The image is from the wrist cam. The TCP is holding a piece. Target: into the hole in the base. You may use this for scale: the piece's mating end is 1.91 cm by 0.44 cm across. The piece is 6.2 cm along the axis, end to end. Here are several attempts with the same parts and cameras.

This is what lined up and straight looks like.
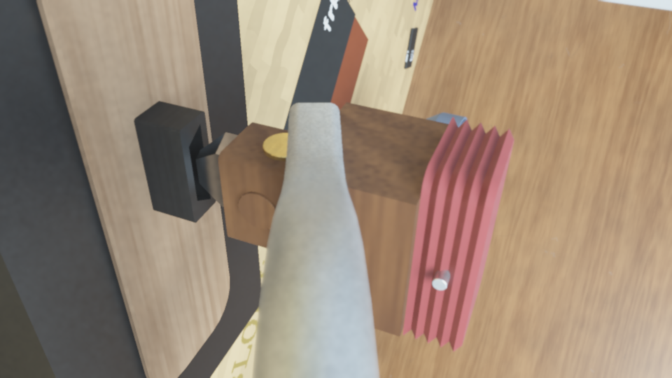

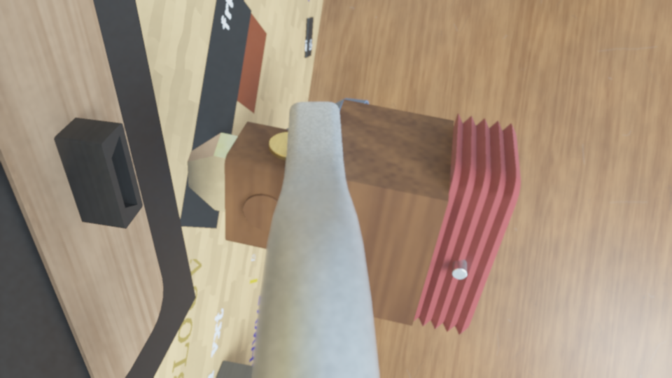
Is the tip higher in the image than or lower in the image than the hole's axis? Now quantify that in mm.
3.2 mm higher

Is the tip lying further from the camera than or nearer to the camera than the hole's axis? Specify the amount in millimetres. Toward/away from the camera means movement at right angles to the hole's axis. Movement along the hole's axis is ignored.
10.2 mm nearer

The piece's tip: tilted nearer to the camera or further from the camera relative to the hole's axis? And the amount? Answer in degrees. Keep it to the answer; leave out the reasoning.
4° nearer

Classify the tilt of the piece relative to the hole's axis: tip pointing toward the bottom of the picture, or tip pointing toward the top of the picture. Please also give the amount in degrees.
4° up
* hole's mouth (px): (123, 177)
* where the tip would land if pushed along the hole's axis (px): (101, 159)

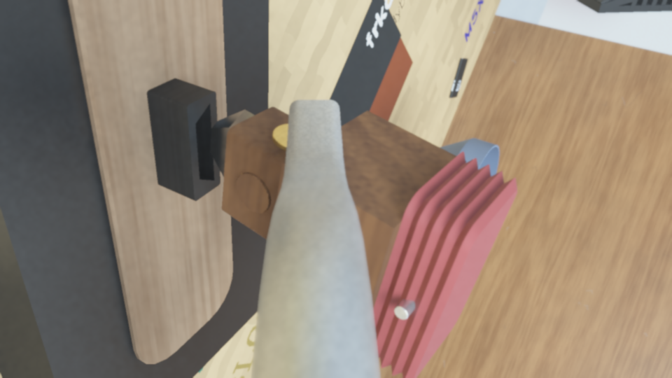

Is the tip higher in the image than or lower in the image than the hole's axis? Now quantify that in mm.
2.6 mm higher

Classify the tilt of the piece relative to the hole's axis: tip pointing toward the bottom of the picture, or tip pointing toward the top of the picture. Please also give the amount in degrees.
9° up
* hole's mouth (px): (205, 147)
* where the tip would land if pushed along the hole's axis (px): (208, 136)
